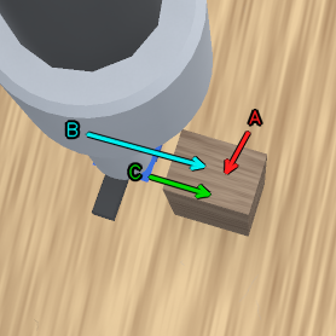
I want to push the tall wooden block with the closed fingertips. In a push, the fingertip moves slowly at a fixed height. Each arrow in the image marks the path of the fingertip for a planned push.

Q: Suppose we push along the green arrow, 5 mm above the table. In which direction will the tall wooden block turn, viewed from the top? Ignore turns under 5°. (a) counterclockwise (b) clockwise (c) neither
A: c
